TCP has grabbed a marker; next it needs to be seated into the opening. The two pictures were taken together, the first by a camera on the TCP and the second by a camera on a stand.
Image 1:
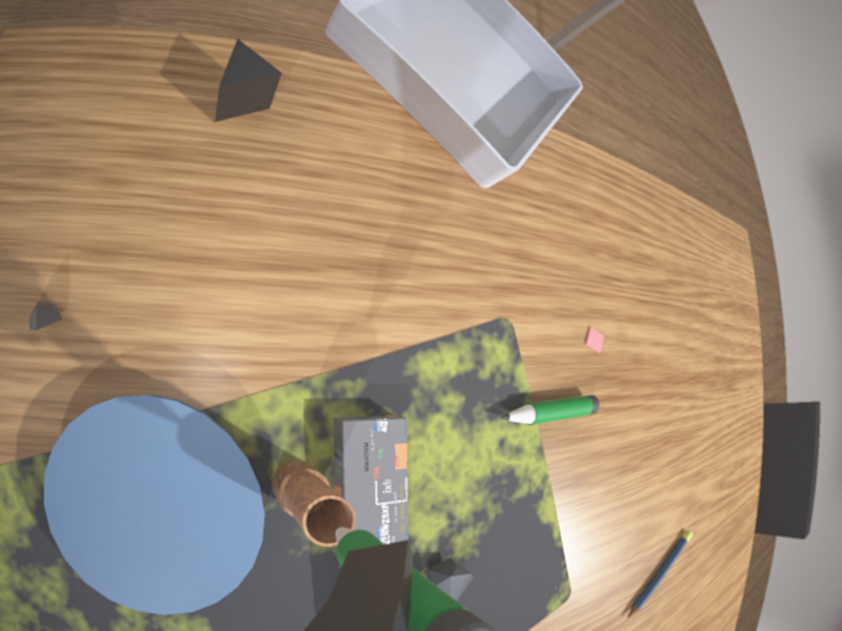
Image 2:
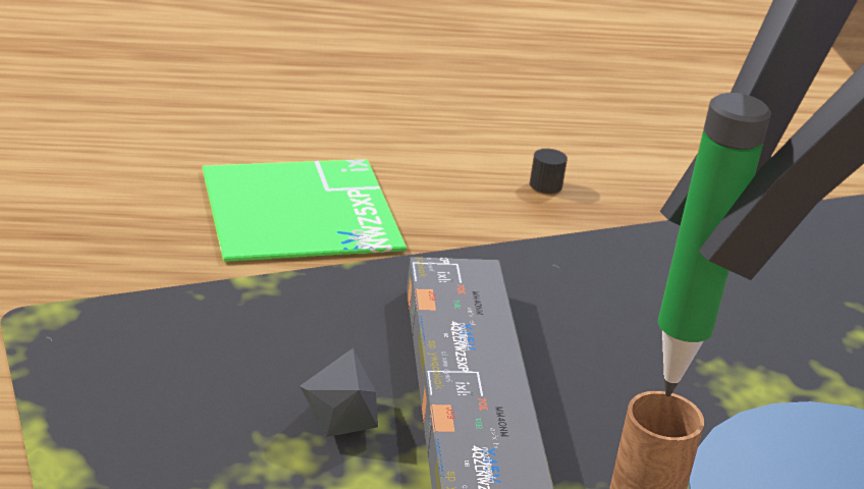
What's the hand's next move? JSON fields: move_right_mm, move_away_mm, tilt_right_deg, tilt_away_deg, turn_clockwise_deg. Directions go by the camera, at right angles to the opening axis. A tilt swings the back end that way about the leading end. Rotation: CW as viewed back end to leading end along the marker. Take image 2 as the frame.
{"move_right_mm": 0.8, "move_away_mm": -0.1, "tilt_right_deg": 0, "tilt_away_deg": 0, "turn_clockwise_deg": 0}
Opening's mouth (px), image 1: [329, 521]
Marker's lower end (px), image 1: [336, 527]
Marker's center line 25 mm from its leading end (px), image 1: [358, 550]
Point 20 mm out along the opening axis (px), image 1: [345, 538]
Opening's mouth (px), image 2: [665, 415]
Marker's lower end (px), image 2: [667, 395]
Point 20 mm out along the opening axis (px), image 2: [679, 359]
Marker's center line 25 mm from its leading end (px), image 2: [685, 323]
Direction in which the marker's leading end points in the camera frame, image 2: [-0.10, 0.84, 0.53]
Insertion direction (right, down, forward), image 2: [-0.10, 0.84, 0.53]
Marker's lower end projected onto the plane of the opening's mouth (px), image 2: [663, 414]
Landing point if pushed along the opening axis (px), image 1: [331, 522]
